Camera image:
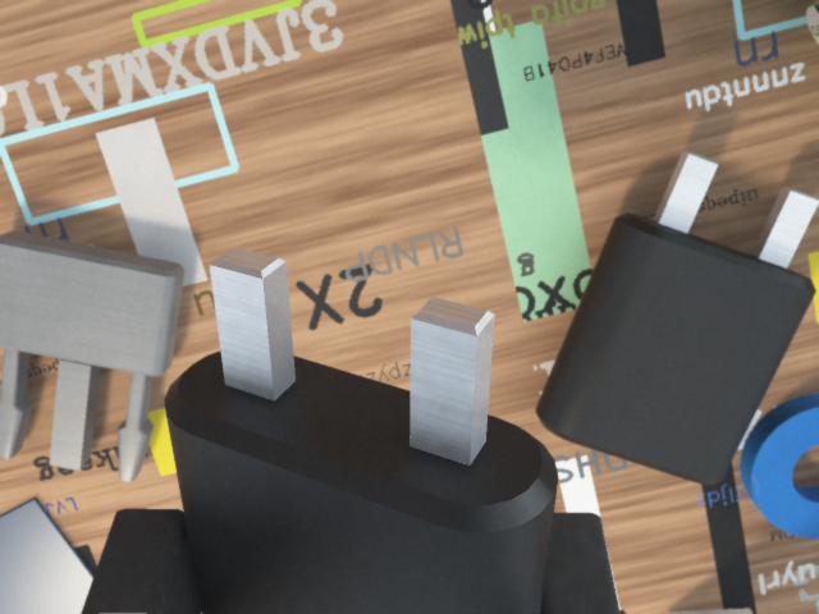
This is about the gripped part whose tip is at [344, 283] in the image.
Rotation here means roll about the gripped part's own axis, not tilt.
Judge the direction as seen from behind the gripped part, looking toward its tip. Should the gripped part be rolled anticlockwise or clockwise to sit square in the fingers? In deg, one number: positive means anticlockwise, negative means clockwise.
-26
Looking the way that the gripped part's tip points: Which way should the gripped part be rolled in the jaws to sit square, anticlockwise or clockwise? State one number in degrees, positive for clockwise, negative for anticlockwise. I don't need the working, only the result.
+26
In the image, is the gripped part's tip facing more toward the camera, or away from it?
toward
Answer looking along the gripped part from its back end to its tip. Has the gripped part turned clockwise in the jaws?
no
